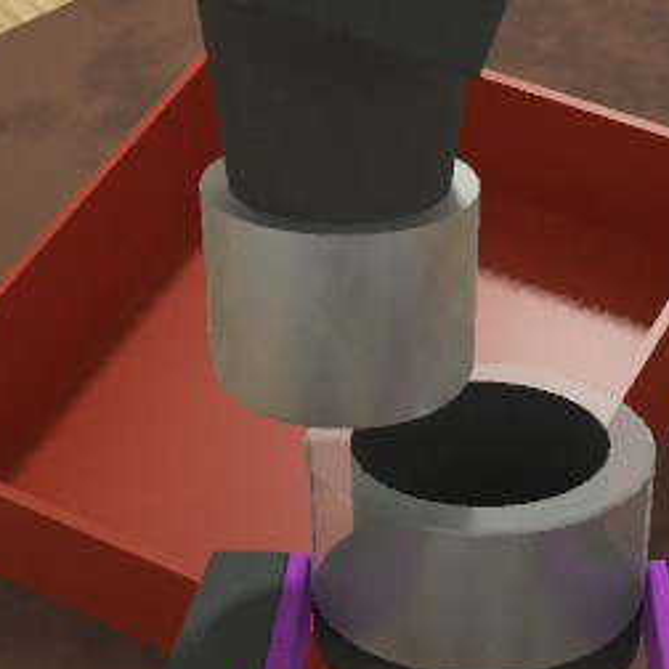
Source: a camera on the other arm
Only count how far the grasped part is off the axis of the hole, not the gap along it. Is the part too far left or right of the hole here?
left
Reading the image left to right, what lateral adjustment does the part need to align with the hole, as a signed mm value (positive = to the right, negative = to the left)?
+15 mm
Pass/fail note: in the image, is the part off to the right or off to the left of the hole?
Off to the left
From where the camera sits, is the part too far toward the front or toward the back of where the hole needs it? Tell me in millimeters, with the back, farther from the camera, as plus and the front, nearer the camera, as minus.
-6 mm
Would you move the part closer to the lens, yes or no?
No
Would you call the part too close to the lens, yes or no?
Yes
